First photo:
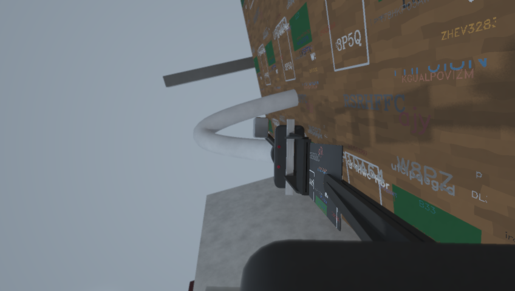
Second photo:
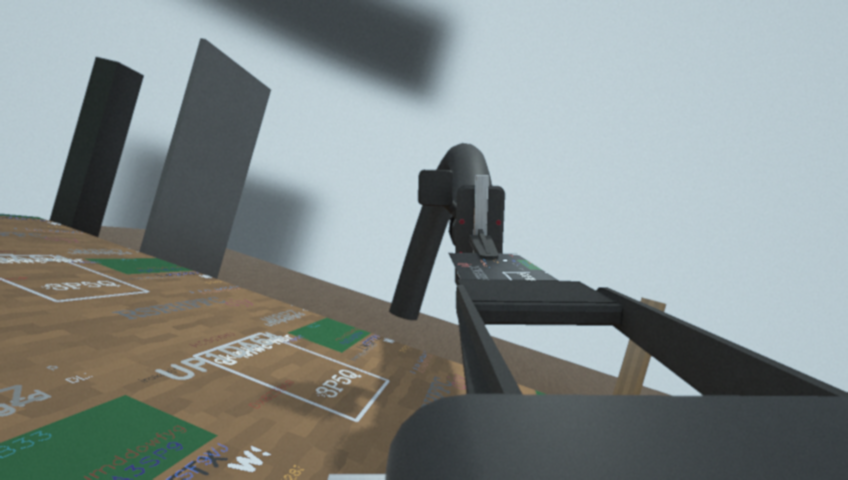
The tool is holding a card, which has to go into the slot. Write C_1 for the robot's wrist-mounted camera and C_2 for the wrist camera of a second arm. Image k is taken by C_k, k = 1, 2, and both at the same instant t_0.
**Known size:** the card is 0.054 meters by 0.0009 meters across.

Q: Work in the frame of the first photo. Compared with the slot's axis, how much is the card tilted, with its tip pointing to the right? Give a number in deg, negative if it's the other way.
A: -0.2

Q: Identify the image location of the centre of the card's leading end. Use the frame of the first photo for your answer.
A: [309, 169]

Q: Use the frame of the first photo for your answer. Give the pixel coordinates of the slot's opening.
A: [306, 167]

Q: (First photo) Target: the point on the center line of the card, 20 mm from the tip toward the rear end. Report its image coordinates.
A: [314, 172]

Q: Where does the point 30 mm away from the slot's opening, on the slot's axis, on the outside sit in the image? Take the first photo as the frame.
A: [313, 171]

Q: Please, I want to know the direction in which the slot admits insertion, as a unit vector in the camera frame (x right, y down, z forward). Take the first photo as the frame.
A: [0.01, -0.03, 1.00]

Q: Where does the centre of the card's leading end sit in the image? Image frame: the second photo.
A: [510, 280]

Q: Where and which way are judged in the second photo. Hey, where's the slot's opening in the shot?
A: [518, 287]

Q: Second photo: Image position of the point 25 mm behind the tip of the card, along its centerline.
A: [500, 270]

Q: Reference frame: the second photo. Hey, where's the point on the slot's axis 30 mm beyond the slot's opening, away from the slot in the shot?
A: [504, 274]

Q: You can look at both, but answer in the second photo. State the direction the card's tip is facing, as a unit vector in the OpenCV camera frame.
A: [0.02, 0.13, -0.99]

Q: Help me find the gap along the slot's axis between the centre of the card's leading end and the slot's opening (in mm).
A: 15.5

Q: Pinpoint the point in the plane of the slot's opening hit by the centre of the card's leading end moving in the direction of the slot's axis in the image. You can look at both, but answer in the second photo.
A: [517, 288]

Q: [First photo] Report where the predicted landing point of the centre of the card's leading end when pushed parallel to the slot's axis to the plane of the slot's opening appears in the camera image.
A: [306, 167]
